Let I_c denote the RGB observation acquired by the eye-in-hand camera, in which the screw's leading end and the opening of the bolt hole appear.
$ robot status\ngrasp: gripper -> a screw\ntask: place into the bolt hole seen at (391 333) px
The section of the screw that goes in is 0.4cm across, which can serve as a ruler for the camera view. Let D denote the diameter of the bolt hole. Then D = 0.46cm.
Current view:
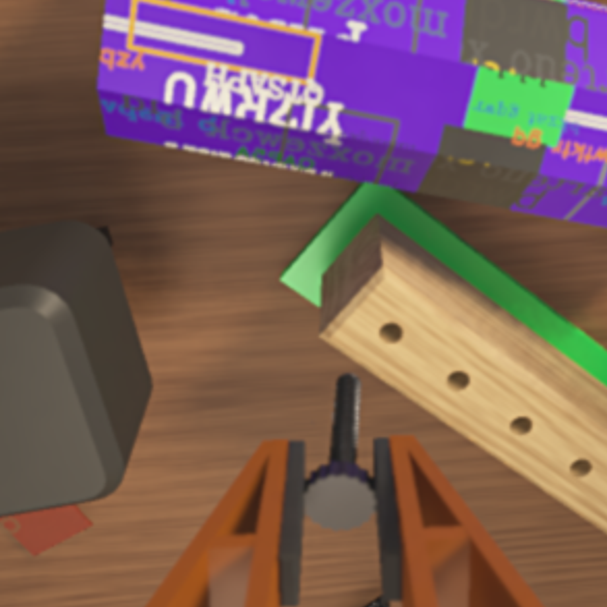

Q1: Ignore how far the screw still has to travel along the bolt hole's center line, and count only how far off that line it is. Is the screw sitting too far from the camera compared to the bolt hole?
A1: No
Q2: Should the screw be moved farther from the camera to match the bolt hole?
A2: Yes
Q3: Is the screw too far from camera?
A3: No
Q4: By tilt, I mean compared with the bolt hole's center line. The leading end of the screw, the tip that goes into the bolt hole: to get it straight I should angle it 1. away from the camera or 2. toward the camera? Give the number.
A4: 1
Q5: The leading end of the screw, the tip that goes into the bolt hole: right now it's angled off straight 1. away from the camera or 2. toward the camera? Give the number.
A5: 2
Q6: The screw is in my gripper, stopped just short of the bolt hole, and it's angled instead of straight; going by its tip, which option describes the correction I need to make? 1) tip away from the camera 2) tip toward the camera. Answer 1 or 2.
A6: 1
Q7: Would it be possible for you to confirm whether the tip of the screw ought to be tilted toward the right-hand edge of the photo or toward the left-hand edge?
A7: It ought to be tilted toward the left-hand edge.
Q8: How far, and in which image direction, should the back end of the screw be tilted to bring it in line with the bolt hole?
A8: 4° to the right
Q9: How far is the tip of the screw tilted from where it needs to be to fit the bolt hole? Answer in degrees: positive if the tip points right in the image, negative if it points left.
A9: +4°
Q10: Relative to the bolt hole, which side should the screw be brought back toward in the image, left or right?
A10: Right
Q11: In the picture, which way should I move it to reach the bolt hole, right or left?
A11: right
